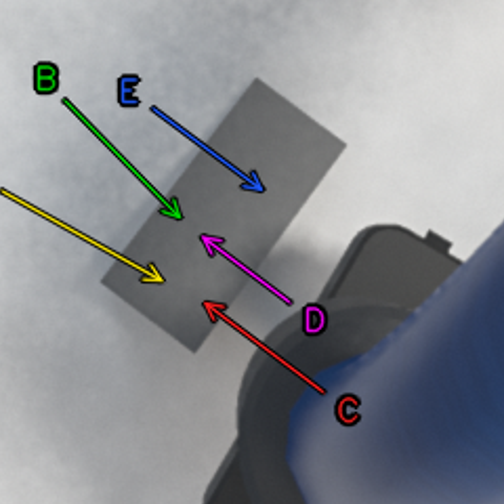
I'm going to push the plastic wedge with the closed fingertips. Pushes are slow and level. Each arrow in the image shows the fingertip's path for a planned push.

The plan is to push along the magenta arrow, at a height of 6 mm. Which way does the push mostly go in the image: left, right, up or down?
left

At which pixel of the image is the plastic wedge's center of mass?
[205, 240]

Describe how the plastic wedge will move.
It slides along with almost no turn.
